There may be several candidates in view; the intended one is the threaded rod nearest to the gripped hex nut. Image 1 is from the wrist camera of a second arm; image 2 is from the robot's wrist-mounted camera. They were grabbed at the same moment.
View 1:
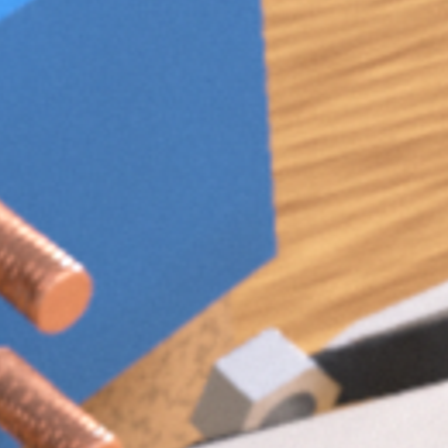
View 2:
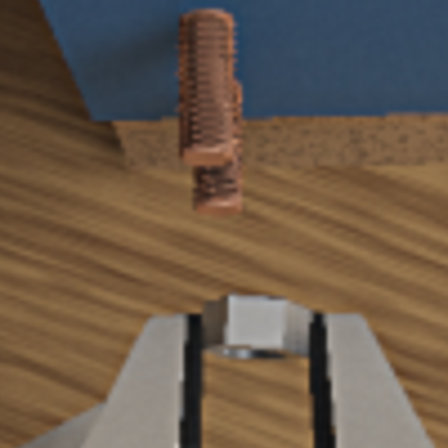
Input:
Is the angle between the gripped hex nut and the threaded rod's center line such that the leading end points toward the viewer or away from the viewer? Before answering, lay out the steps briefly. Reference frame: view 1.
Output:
If it were straight, the gripped hex nut would be seen about 61° from end-on
It's seen about 59° from end-on
Its back end leans 61 - 59 = 2° toward the viewer, so its leading end points away from the viewer
Final answer: Away
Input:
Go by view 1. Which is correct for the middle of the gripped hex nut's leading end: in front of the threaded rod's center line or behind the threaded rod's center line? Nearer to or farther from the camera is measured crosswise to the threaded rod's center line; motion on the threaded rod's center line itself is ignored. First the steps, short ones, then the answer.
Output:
View 1: leading end at (243, 384), threaded rod at (65, 302)
View 2: leading end at (257, 304), threaded rod at (207, 159)
Let g be the gap along the axis, d the offset away from view 1's camera, and s the offset downward in view 1
s ≈ -3.8 mm
In view 1 it looks 14.4 mm out along the axis: 0.83 g + 0.56 d + 0.01 s = 14.4
In view 2 it looks 5.1 mm across the axis (right is positive): 0.49 d - 0.87 s = 5.1
Solving: g = 14.9 mm, d = 3.7 mm
Final answer: Behind
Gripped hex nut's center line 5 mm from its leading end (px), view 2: (254, 353)
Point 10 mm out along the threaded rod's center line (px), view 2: (207, 254)
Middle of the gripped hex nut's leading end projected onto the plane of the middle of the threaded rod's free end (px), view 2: (256, 162)
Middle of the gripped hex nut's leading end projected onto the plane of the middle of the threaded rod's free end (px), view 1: (114, 282)
